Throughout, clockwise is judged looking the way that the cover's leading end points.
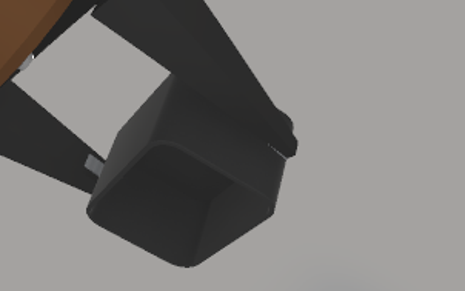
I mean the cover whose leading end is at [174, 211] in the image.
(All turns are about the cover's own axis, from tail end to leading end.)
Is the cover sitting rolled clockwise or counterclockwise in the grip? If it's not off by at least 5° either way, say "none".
Clockwise

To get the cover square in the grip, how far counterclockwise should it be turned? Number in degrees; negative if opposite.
11
